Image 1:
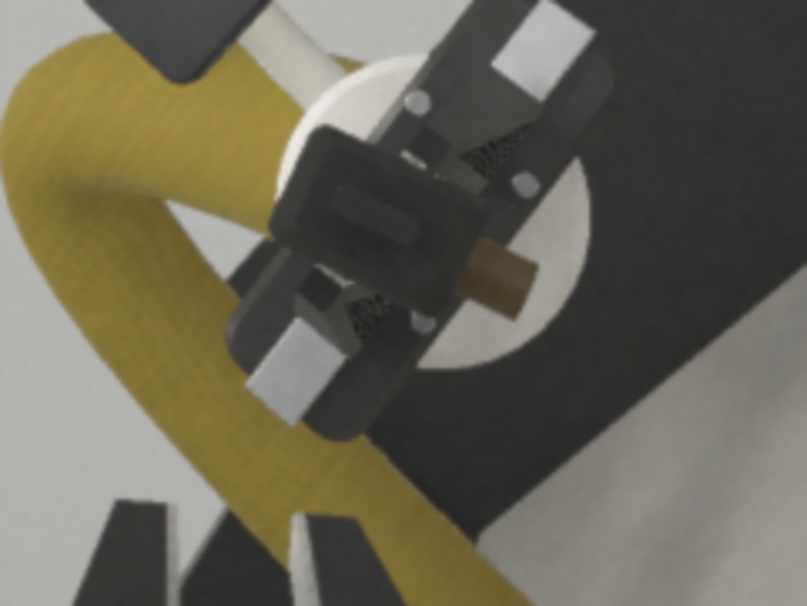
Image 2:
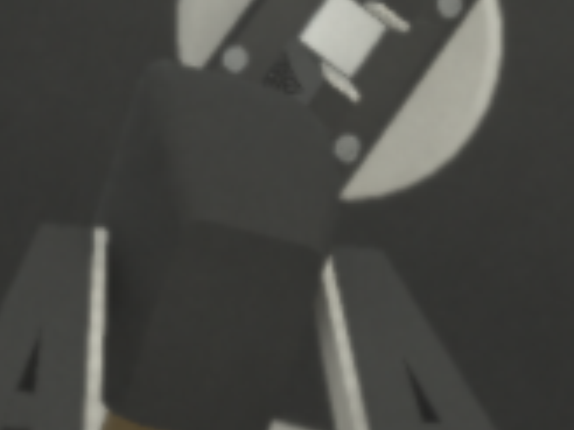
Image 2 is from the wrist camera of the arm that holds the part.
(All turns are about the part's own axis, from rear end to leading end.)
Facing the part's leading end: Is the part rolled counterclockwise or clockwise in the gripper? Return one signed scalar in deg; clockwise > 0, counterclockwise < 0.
-13
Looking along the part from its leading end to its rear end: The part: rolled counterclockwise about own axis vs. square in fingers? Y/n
Yes
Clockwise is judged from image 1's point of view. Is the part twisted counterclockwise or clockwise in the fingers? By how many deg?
13° counterclockwise
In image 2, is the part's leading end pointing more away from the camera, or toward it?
Away
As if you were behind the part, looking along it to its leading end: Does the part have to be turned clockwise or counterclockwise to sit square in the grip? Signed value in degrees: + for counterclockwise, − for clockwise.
13
